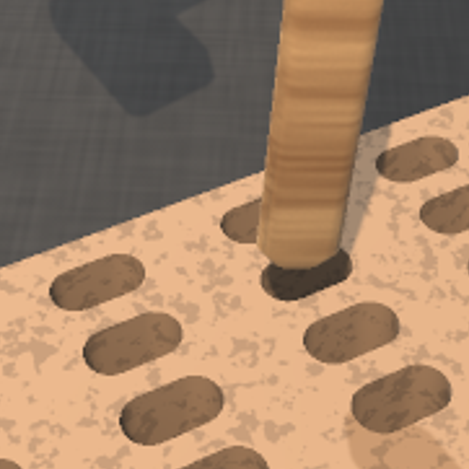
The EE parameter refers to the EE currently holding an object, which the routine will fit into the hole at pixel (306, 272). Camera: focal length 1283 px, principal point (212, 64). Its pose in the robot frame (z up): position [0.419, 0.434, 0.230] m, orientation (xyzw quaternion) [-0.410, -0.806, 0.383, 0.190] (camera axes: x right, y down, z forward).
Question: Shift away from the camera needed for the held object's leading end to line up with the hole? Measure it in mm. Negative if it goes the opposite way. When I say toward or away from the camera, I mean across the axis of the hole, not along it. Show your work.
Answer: Lower end at (296, 259), hole at (306, 272)
Gap along the axis ≈ 15.4 mm
Pushed straight in, it lands at (293, 317)
Its miss has a component of 45.9 px nearer to the camera
Scale that way ≈ 4.2 px/mm
Offset = 45.9 / 4.2 = 10.9 mm
Answer: +10.9
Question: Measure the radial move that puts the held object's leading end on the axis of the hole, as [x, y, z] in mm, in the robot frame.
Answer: [-10.4, -3.9, 0.0]
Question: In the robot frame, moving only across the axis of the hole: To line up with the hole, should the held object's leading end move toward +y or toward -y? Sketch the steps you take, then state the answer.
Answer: Move to the right ≈ 2.0 mm, along [-0.51, 0.86, 0.00]
Move further from the camera ≈ 10.9 mm, along [-0.86, -0.51, 0.00]
y: 2.0 × 0.86 + 10.9 × -0.51 = -3.8 mm
Answer: -y
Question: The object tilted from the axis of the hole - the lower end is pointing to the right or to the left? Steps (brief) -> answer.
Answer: Lower end at (296, 259)
50 mm back along its center line: (329, 31)
If it were straight, that would be at (307, 30)
The difference has a component of 21.6 px to the right
At about 6.77 px/mm, that's 21.6 / 6.77 = 3.2 mm
Its upper end leans asin(3.2 / 50) = 4° that way, so its lower end points to the left
Answer: Left
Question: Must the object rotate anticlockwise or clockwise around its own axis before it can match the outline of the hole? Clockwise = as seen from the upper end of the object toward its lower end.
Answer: Anticlockwise
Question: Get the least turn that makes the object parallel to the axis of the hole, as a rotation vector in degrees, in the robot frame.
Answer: [3, 2, 0]
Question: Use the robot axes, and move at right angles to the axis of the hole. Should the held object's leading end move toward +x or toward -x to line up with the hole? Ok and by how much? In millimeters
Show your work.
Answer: Move to the right ≈ 2.0 mm, along [-0.51, 0.86, 0.00]
Move further from the camera ≈ 10.9 mm, along [-0.86, -0.51, 0.00]
x: 2.0 × -0.51 + 10.9 × -0.86 = -10.4 mm
Answer: 10.4 mm -x
